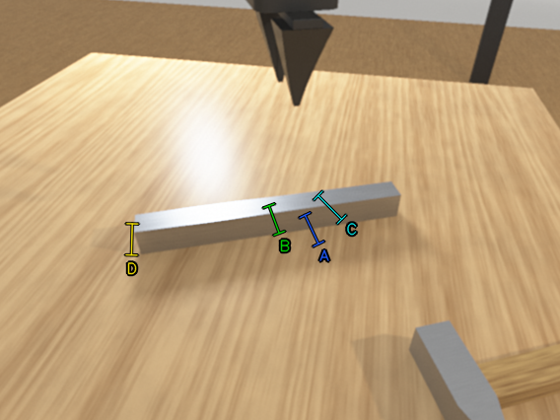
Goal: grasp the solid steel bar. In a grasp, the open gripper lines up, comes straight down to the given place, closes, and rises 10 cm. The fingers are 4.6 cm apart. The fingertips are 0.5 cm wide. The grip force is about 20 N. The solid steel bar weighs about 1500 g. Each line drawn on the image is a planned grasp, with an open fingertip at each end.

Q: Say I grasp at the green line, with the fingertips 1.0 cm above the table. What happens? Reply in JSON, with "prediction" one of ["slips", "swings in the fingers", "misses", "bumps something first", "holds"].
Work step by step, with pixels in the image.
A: Open fingertips: (269, 205) and (279, 233)
Way in: clear.
The fingers overlap it by 1.8 cm from their tips.
Width at the pads: 2.5 cm
Once gripped, the pads press on it head-on.
Weight: about 1500 g
Center of mass: (274, 215), 0.1 cm horizontally from the middle of where it's gripped
The pads can hold that.
Answer: {"prediction": "holds"}
